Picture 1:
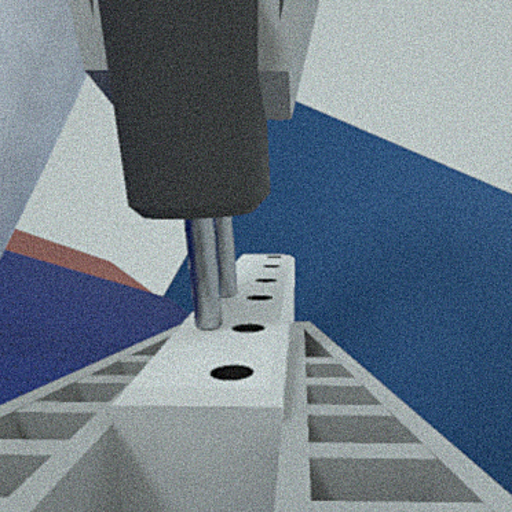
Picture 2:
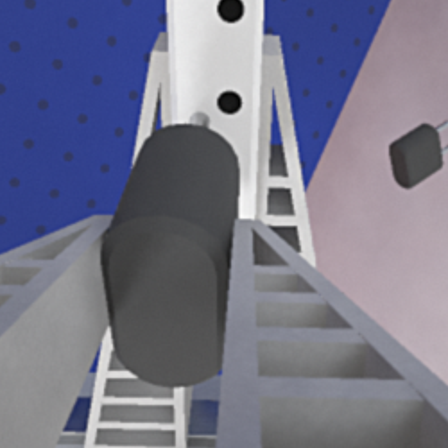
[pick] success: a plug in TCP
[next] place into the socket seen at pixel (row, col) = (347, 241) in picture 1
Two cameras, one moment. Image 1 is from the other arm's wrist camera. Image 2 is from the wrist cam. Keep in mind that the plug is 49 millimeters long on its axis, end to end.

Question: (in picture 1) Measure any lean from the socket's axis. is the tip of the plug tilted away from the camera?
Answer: yes

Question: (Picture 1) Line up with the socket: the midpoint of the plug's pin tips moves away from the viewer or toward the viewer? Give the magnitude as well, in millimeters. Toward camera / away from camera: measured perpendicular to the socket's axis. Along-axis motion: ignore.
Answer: toward, 19.1 mm

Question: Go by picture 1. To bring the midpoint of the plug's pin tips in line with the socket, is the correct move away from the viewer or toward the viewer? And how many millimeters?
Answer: toward, 19.1 mm

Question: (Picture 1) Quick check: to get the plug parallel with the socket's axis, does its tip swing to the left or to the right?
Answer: left
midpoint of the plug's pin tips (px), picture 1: [219, 309]
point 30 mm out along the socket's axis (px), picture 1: [234, 115]
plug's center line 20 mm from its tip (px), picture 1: [208, 193]
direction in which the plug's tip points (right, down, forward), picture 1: [0.03, 0.94, 0.33]
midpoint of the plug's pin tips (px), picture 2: [201, 159]
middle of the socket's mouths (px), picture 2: [228, 227]
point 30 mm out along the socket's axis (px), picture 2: [222, 311]
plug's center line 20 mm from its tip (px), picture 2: [189, 211]
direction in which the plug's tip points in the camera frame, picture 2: [0.05, -0.60, 0.80]
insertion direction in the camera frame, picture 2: [0.00, -0.56, 0.83]
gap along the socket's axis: 0.7 mm
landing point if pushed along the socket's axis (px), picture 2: [201, 157]
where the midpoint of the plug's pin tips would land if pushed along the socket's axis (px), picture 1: [219, 313]

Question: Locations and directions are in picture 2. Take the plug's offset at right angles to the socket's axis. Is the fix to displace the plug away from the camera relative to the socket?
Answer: Yes

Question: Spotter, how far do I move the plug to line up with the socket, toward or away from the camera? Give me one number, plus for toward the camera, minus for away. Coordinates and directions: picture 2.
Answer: -17.8 mm

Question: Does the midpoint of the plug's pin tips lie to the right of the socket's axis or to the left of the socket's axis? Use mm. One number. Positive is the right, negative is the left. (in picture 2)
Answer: -7.7

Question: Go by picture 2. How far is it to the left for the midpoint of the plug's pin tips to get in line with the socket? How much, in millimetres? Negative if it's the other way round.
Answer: -7.7
